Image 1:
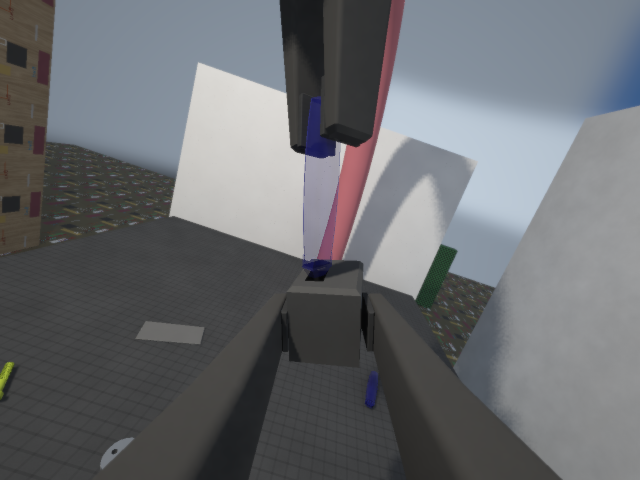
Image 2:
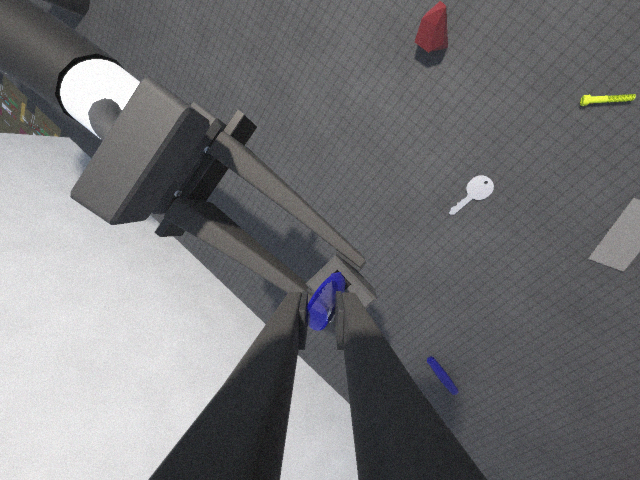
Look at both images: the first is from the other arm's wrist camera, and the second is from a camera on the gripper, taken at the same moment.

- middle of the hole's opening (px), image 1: (317, 275)
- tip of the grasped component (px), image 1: (316, 275)
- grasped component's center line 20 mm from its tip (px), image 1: (319, 224)
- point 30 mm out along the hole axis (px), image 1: (315, 198)
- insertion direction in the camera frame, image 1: [0.00, 0.98, 0.22]
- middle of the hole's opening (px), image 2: (340, 280)
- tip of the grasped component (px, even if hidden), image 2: (339, 280)
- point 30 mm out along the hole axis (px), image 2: (334, 291)
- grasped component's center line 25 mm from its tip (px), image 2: (332, 290)
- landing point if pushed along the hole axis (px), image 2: (339, 280)
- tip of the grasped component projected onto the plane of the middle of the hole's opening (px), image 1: (316, 276)
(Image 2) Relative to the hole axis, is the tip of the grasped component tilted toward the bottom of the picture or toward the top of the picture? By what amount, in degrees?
up, 2.7 deg
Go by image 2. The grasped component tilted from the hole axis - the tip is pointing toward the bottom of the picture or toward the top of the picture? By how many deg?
up, 2.7 deg
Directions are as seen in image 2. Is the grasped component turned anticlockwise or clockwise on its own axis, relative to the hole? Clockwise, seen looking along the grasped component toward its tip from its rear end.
clockwise
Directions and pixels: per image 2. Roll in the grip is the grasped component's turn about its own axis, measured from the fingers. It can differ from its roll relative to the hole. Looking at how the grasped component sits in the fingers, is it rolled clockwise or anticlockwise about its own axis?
anticlockwise
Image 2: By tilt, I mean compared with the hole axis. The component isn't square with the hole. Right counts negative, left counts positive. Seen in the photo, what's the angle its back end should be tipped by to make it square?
-2.2°
